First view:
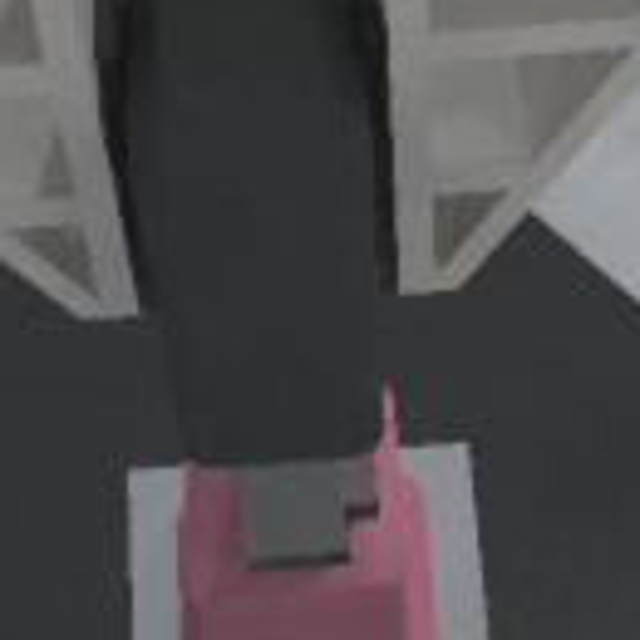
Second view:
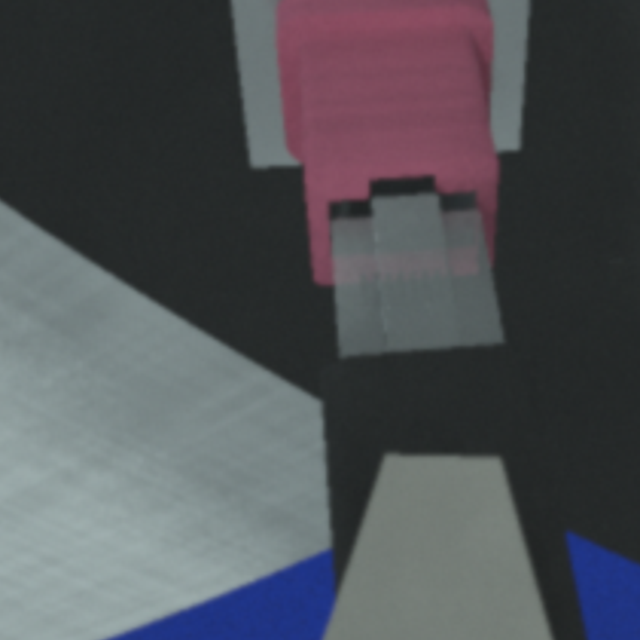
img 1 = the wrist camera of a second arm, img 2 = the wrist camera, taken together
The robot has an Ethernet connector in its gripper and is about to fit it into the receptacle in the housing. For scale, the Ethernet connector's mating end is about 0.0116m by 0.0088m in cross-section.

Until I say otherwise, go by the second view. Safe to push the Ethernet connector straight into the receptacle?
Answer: Yes. It's lined up and straight, so push it straight in.
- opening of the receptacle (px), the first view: (292, 489)
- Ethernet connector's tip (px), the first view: (291, 477)
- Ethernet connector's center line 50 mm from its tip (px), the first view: (237, 7)
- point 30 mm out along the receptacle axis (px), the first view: (261, 246)
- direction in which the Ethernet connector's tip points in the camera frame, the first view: [0.02, 0.51, 0.86]
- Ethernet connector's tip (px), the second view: (405, 240)
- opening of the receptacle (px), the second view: (402, 224)
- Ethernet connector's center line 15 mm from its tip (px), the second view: (425, 395)
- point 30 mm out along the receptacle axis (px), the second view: (446, 558)
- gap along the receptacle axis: 1.8 mm
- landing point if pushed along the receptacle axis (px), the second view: (403, 224)
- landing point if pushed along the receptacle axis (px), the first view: (293, 490)
